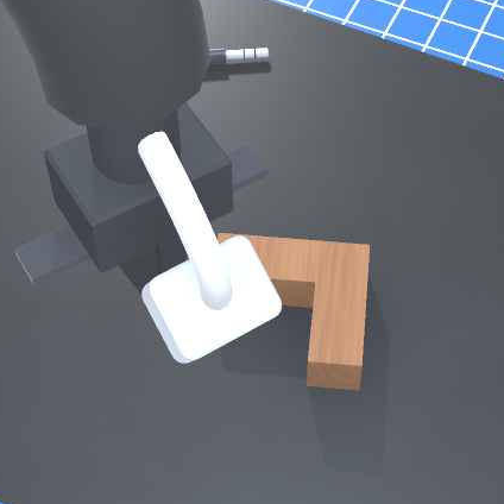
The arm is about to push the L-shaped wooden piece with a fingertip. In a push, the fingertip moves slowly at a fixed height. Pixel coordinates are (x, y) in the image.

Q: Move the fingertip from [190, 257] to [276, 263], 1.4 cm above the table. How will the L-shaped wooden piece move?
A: It slides, and turns clockwise by about 15° (seen from above).

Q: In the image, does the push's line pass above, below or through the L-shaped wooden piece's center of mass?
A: Above it

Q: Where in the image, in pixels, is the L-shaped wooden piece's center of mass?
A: [308, 295]

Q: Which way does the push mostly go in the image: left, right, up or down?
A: right
